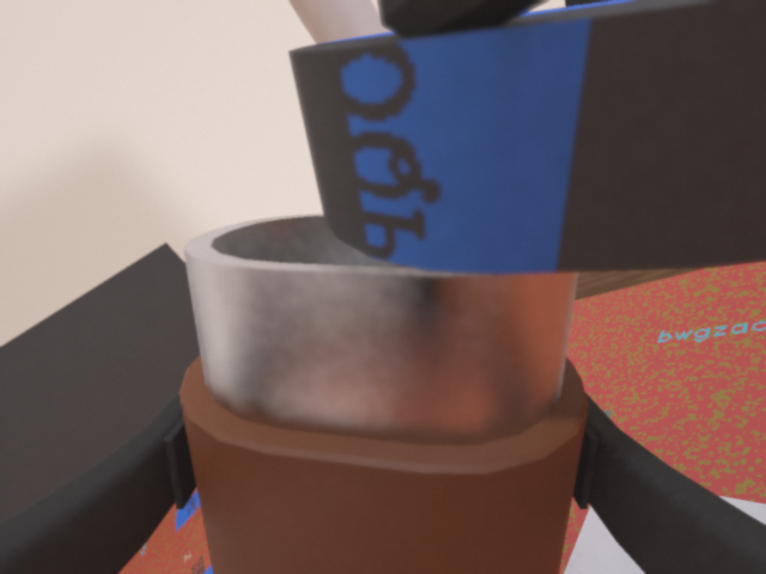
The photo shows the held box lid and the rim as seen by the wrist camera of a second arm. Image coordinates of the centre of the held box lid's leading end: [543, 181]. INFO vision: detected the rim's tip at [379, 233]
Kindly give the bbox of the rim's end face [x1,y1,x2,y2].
[185, 213, 581, 275]

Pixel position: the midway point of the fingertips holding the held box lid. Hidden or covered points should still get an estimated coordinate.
[579, 73]

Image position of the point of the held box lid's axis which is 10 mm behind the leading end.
[551, 104]

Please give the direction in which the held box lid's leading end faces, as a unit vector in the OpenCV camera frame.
[0.12, 0.83, 0.54]

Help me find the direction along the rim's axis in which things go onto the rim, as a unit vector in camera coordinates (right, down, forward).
[0.01, 0.95, 0.30]

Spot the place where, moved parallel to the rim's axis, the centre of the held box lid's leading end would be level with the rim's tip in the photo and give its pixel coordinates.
[536, 238]

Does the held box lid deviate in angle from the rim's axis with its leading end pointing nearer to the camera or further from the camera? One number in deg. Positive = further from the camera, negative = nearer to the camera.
16.2

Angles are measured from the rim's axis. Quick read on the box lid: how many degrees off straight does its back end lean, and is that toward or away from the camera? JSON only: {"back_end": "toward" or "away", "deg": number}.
{"back_end": "toward", "deg": 16.2}

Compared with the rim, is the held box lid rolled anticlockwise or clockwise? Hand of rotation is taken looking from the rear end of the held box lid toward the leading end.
anticlockwise

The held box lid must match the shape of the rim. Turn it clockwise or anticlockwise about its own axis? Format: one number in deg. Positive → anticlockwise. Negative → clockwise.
-1.9

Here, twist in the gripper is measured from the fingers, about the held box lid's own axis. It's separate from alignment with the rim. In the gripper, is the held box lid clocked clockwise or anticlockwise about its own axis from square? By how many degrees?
32.6° anticlockwise

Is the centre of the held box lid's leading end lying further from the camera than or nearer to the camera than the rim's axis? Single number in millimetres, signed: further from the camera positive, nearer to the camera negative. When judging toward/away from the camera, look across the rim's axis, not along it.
0

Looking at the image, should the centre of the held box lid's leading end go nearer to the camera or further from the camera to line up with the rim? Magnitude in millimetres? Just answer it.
0 mm

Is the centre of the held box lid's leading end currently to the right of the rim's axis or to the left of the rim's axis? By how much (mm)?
23 mm right

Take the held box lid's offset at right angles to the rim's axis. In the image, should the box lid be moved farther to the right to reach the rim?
No

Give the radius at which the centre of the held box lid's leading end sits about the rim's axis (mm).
23
